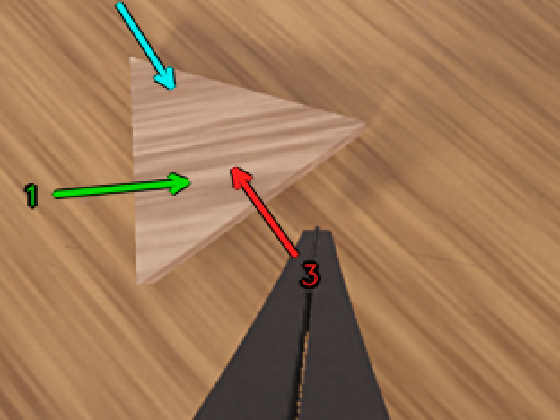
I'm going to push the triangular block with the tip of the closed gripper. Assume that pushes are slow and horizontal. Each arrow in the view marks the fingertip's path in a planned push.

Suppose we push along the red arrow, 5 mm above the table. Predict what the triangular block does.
It slides along with almost no turn.
